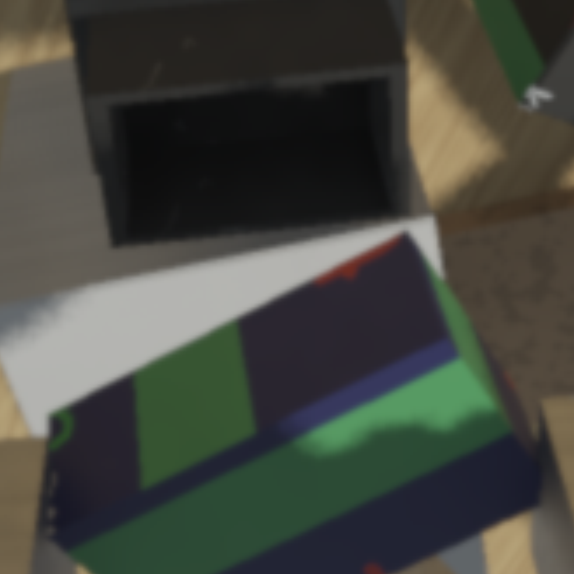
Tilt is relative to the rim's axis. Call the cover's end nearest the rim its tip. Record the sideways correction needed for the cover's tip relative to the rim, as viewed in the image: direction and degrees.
Right, 3°
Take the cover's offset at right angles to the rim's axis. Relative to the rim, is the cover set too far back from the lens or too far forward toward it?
Too far back from the lens, 7.2 mm.
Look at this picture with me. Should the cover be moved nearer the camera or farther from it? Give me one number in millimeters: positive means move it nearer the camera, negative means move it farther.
+7.2 mm
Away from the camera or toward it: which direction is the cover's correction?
Toward the camera.
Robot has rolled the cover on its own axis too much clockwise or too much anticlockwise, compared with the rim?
anticlockwise
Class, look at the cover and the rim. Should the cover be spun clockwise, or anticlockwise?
clockwise
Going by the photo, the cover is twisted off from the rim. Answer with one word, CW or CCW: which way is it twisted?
CCW
